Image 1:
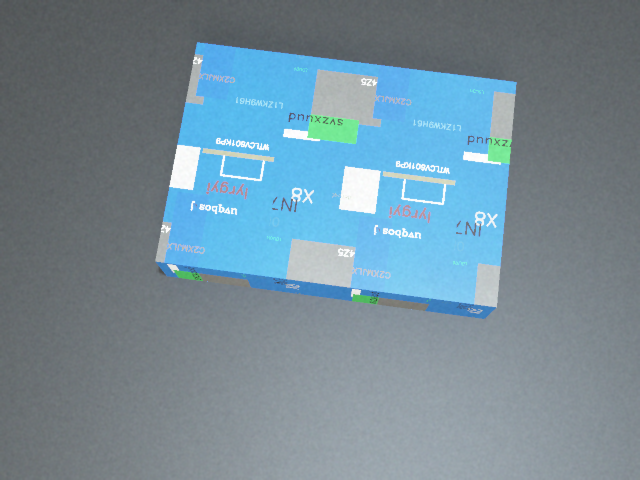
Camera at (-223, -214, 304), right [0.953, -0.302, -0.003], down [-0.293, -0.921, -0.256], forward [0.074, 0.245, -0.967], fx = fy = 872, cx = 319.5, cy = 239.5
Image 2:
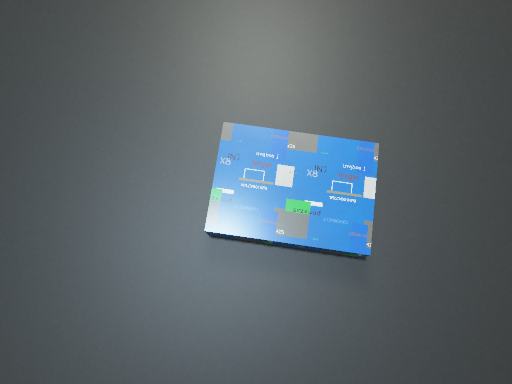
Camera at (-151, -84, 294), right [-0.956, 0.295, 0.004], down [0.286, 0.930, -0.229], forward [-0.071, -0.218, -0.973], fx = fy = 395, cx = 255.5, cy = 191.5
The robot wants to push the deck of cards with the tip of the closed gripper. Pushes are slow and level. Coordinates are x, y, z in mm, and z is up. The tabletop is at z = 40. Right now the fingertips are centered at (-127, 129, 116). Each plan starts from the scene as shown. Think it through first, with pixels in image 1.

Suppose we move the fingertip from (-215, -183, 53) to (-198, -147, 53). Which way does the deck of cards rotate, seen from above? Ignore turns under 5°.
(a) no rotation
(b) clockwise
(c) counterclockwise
Center of mass: (340, 180)
Path: (315, 357) to (333, 227)
The line of the push goes through the center of mass.
That leaves almost no lever to turn it.
Answer: a

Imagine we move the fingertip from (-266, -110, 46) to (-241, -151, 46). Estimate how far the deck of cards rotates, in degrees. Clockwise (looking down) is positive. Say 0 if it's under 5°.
Center of mass: (340, 180)
Path: (87, 186) to (202, 284)
Looking along the push, its line passes 52 mm right of the center of mass.
Pushing on the right turns it counterclockwise.
Answer: -20
